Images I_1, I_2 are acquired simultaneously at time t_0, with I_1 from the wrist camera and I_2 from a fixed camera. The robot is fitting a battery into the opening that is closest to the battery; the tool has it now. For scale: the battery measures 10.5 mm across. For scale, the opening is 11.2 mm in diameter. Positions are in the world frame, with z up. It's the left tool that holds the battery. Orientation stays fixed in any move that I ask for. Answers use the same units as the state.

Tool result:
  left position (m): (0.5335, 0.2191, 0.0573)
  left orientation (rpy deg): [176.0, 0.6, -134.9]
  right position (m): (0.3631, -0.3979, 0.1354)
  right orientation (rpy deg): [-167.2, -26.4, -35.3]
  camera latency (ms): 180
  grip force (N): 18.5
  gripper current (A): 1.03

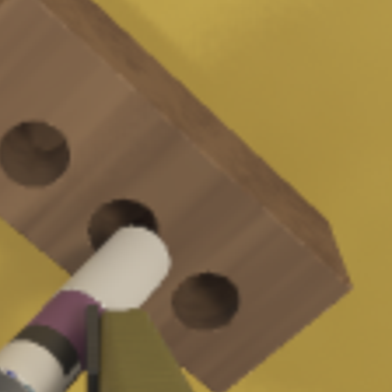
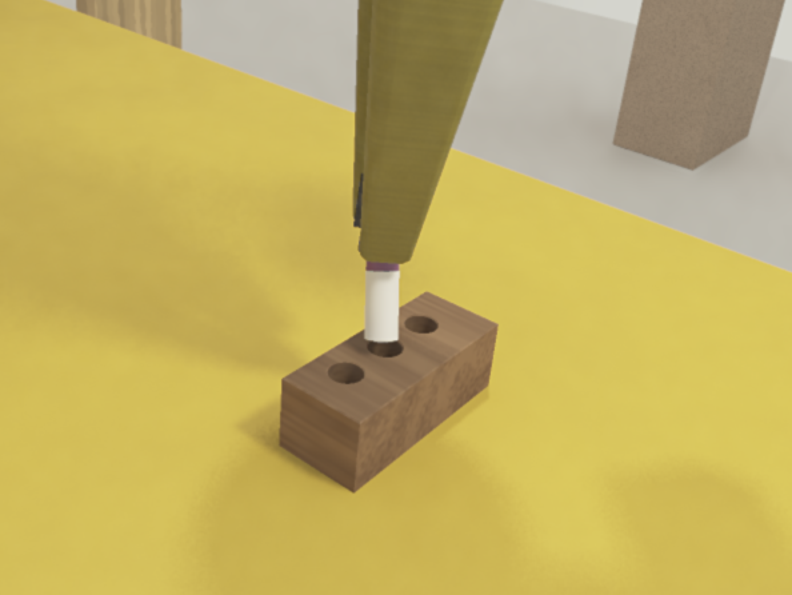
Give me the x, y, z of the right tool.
(0.3631, -0.3979, 0.1354)
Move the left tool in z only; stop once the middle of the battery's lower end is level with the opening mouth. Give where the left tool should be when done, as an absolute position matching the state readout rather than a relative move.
(0.5335, 0.2191, 0.0529)
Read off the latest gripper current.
1.03 A
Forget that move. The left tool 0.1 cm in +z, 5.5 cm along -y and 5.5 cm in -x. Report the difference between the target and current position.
(-0.0550, -0.0550, 0.0010)
